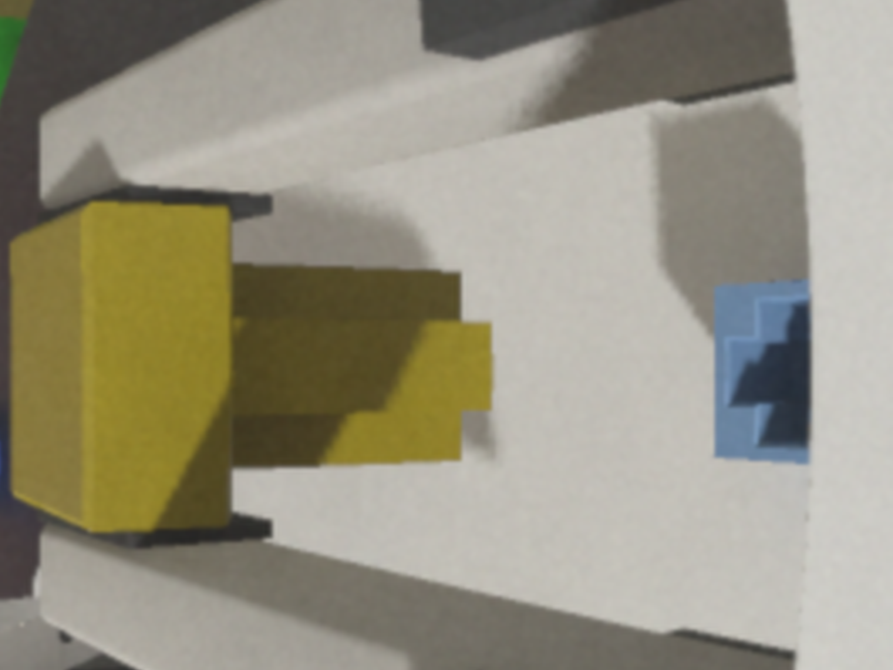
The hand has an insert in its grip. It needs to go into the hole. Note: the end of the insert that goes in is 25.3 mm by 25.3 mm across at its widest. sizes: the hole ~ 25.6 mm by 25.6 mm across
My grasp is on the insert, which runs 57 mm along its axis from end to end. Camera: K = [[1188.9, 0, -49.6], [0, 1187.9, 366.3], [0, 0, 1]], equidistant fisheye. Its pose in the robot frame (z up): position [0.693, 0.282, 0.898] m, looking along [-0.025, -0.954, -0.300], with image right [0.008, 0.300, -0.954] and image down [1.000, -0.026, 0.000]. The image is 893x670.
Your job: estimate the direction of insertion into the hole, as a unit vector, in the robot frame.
[0.00, 0.00, -1.00]

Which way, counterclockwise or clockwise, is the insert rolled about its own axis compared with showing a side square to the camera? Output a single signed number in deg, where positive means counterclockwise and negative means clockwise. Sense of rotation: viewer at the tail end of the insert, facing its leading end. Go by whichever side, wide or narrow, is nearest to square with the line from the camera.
0

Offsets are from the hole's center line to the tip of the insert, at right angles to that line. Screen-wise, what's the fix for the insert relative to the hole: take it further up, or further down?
Take it further down on the screen.

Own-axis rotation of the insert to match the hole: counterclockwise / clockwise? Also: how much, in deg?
0°

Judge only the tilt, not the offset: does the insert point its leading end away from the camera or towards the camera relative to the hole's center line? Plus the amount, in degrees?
Towards, 7°

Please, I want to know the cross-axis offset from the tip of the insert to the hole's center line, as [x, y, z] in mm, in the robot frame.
[1.2, 4.1, 0.0]

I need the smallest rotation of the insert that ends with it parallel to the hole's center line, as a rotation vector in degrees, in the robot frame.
[-7, 0, 0]

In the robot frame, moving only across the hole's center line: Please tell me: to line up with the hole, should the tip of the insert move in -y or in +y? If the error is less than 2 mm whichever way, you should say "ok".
+y

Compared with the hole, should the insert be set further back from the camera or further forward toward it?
Further forward

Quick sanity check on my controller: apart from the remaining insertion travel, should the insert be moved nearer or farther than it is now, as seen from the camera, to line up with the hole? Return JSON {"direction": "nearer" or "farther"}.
{"direction": "nearer"}
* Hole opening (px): [782, 372]
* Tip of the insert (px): [439, 366]
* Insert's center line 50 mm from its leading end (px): [96, 366]
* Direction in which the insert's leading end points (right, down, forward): [0.98, 0.00, 0.18]
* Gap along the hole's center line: 82.5 mm
